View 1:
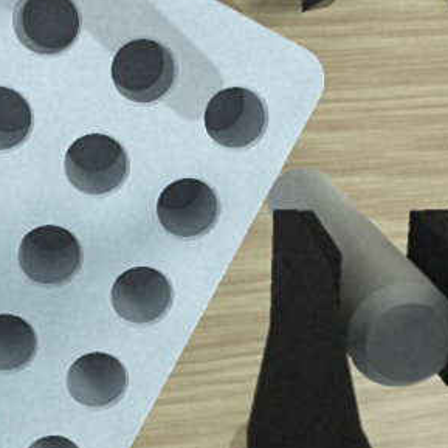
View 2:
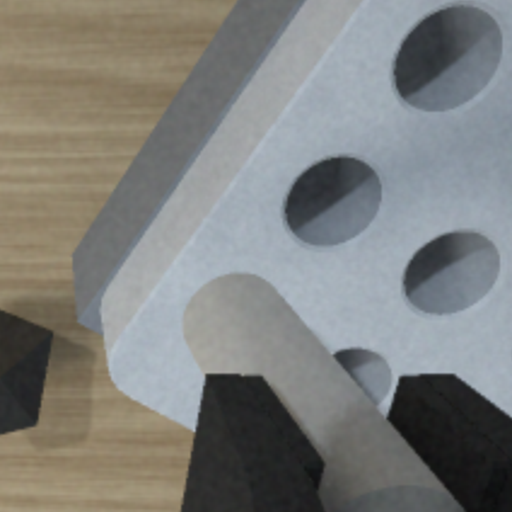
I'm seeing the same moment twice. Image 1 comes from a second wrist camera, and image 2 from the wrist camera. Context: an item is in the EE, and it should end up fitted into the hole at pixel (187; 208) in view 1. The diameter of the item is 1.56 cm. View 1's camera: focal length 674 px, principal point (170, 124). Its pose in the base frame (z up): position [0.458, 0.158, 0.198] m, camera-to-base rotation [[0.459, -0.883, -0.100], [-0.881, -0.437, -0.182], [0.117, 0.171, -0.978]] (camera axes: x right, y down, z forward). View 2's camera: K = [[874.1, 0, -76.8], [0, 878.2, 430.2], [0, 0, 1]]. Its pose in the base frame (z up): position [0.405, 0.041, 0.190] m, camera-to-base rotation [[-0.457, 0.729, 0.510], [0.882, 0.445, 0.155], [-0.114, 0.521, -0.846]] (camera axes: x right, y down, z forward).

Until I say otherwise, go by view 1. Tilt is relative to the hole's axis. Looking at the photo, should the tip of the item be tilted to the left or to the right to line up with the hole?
To the left.
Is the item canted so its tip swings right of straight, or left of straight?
Right
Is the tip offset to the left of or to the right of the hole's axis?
Right
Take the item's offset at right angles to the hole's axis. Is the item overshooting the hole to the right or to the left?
right
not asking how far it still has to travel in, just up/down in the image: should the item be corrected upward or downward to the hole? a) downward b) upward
a
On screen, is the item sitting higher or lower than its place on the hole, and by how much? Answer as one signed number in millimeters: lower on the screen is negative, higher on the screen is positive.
+10.1 mm
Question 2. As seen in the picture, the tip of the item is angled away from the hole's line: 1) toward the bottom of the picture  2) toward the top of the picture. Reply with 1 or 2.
2
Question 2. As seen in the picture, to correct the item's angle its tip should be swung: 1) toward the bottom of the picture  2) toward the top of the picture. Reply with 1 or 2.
1
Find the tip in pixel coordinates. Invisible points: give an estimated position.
(300, 198)
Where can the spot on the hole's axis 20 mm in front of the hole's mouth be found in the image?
(199, 233)
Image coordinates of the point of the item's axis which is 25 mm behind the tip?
(330, 239)
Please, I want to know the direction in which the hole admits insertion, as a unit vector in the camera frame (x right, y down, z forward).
[-0.12, -0.17, 0.98]
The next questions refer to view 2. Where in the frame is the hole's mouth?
(334, 204)
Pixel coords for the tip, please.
(228, 314)
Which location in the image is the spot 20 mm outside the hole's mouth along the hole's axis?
(370, 242)
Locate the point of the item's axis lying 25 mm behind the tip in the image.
(277, 386)
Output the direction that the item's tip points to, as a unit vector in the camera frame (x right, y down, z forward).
[0.04, -0.50, 0.87]
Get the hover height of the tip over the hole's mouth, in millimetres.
27.8
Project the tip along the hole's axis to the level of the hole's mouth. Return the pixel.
(201, 253)
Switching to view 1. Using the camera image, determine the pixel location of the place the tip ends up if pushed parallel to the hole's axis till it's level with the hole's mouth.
(268, 169)
